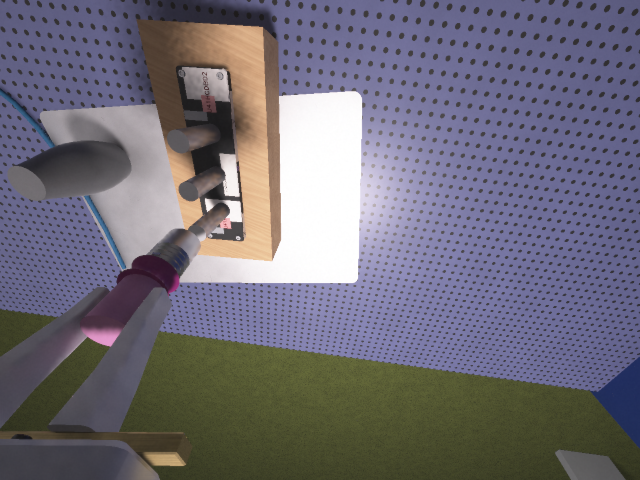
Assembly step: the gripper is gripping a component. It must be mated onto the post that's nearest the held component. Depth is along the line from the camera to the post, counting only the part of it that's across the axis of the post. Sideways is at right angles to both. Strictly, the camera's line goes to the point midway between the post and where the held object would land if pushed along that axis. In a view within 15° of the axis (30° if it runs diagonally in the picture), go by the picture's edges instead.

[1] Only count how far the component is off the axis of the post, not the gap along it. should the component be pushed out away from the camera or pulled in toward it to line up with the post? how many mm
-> pushed out away from the camera, 2.2 mm

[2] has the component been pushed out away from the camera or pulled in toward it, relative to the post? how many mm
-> pulled in toward the camera, 2.2 mm

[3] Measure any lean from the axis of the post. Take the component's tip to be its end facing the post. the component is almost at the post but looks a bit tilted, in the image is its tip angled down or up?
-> its tip is angled up.

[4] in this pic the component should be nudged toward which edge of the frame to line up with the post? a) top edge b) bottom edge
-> b

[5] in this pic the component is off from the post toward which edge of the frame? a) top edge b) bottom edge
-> a

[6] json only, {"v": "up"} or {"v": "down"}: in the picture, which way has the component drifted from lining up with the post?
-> {"v": "up"}
